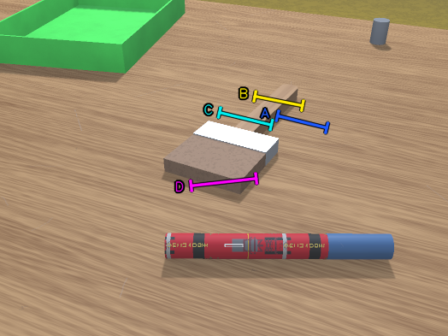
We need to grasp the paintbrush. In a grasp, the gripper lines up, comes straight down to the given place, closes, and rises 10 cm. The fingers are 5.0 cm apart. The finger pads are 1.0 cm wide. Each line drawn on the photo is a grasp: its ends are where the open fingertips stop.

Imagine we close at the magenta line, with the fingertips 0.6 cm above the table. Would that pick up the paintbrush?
No
